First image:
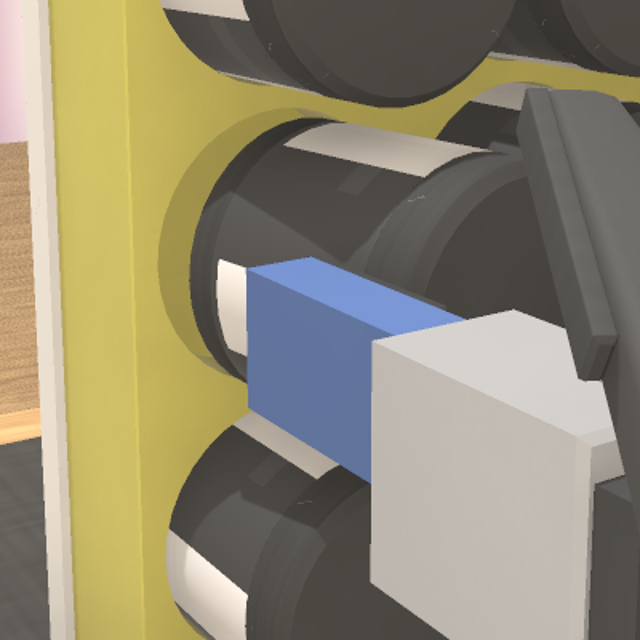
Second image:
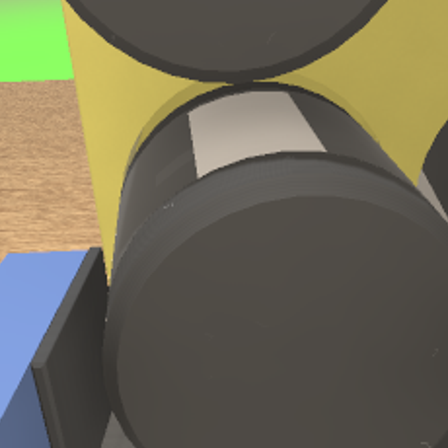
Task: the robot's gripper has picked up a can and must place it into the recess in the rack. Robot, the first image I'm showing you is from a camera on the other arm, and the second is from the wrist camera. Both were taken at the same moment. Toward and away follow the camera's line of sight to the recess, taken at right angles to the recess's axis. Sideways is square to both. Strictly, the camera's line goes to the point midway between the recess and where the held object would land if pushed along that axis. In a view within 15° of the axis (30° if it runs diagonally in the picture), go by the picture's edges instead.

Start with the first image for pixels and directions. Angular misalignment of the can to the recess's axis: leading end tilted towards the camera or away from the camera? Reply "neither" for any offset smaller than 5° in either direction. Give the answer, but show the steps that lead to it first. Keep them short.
If it were straight, the can would be seen about 36° from end-on
It's seen about 43° from end-on
Its rear end leans 43 - 36 = 7° away from the camera, so its leading end points towards the camera
Answer: towards
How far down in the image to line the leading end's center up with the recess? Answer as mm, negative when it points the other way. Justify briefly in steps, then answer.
Leading end at (293, 252), recess at (281, 246)
Gap along the axis ≈ 4.6 mm
Pushed straight in, it lands at (280, 247)
Its miss has a component of 1.3 px down in the image
Scale that way ≈ 5.19 px/mm
Offset = 1.3 / 5.19 = 0.3 mm
Answer: -0.3
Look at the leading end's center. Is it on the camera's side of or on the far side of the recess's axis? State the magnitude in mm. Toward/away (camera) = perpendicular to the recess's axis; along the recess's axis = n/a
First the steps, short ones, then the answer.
The first image: leading end at (293, 252), recess at (281, 246)
The second image: leading end at (254, 218), recess at (256, 209)
Let g be the gap along the axis, d the offset away from the first image's camera, and s the offset downward in the first image
s ≈ 0.2 mm
In the first image it looks 2.6 mm out along the axis: 0.58 g + 0.81 d = 2.6
In the second image it looks -0.1 mm across the axis (right is positive): 0.93 d - 0.36 s = -0.1
Solving: g = 4.5 mm, d = 0.0 mm
Answer: 0.0 mm
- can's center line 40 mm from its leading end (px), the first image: (450, 302)
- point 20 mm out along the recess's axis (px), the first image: (341, 270)
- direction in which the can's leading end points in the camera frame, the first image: [-0.60, -0.16, 0.78]
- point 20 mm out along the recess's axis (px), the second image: (253, 249)
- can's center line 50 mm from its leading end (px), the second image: (295, 350)
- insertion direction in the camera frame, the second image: [0.04, -0.52, 0.85]
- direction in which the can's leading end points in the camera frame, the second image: [-0.09, -0.51, 0.85]
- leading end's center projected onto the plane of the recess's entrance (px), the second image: (255, 210)
